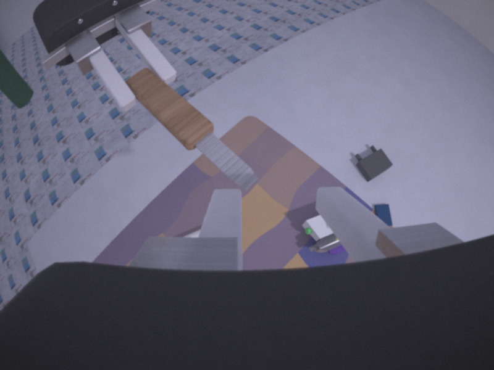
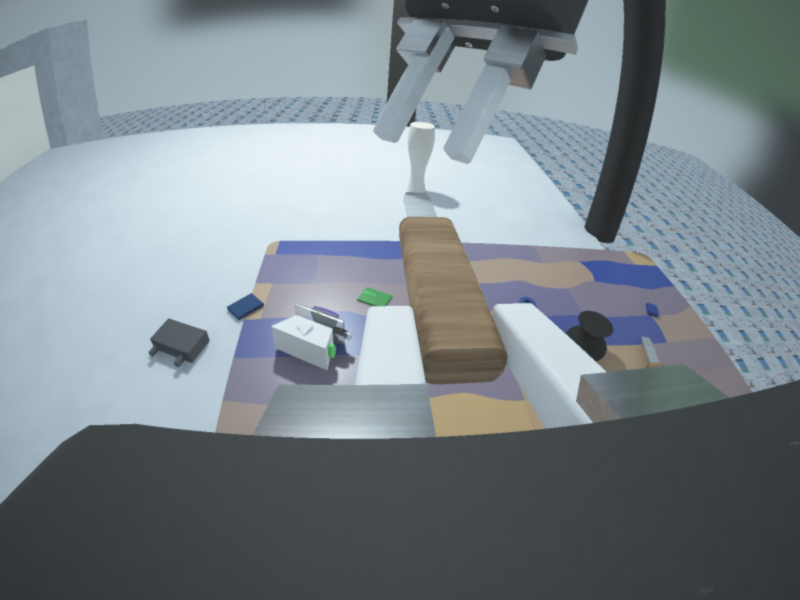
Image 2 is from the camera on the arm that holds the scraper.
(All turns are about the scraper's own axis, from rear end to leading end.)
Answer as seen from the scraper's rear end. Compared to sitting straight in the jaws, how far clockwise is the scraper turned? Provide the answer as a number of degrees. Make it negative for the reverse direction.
2
